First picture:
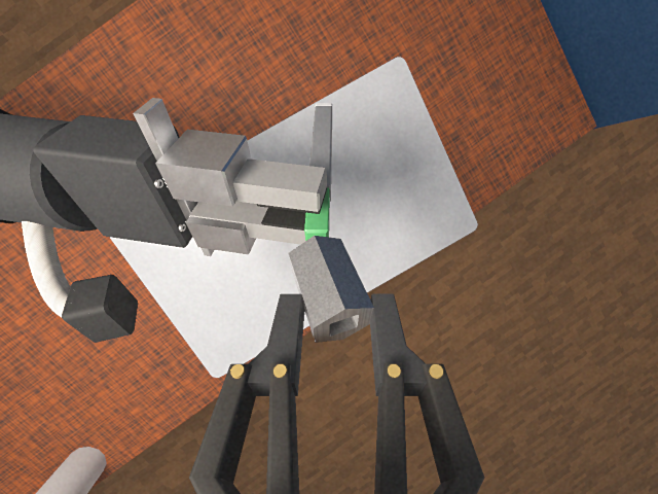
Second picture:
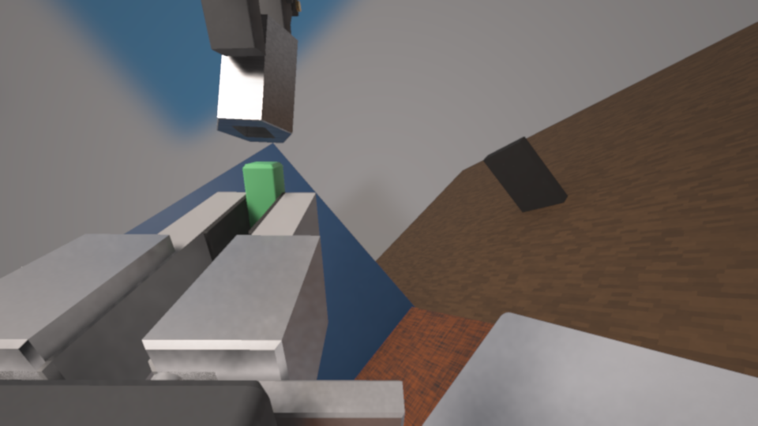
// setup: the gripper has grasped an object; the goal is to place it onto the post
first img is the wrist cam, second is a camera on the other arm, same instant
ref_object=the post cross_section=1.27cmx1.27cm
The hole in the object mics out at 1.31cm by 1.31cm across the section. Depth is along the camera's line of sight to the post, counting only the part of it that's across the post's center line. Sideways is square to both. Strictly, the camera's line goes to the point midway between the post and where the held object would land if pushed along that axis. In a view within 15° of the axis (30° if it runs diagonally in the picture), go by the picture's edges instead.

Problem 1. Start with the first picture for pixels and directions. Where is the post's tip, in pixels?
(316, 239)
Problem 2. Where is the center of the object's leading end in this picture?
(315, 254)
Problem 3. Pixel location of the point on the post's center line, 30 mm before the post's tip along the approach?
(314, 286)
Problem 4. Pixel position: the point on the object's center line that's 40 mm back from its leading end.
(343, 324)
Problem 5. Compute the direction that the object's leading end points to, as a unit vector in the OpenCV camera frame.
[-0.34, -0.74, 0.58]
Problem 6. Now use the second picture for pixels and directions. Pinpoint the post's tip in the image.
(263, 163)
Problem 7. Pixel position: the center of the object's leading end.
(254, 132)
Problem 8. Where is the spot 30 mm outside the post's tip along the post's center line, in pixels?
(254, 85)
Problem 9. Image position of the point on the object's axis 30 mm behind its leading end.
(259, 62)
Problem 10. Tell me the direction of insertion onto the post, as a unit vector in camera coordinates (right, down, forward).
[-0.01, 0.96, 0.28]
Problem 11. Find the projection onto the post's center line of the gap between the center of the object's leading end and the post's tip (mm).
12.4 mm
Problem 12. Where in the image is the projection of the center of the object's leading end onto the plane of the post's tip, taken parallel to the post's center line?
(258, 162)
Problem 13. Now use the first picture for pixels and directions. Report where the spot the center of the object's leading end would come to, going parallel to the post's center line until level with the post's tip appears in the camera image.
(316, 236)
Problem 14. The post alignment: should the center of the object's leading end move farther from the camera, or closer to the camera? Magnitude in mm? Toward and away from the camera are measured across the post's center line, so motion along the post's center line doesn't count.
Farther, 2.2 mm
